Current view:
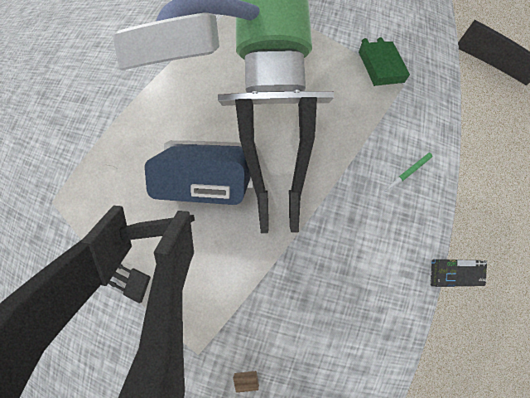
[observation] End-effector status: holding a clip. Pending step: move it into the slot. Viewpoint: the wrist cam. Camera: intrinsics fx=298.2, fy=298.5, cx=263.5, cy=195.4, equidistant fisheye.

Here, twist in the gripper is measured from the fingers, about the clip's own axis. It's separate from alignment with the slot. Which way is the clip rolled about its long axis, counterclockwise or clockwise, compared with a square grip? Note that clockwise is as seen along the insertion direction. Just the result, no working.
counterclockwise

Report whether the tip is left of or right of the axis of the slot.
left

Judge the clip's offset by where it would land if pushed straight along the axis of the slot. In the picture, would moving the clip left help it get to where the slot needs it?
No

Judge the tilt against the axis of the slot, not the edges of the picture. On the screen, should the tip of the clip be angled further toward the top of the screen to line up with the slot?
Yes

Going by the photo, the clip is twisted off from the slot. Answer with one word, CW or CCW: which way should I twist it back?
CW

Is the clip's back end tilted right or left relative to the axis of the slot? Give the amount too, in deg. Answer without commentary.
left, 1°

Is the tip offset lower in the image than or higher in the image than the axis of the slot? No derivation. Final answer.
higher

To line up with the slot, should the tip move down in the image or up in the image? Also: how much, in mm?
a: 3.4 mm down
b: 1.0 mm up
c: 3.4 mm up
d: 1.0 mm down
a
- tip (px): (177, 220)
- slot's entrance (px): (209, 191)
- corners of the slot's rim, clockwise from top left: (193, 188), (226, 190), (226, 195), (193, 193)
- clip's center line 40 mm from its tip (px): (149, 229)
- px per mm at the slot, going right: 1.2
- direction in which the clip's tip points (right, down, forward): [0.07, -0.04, 1.00]
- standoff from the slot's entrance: 62.2 mm
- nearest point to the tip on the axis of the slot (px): (187, 225)
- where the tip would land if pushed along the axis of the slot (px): (201, 187)
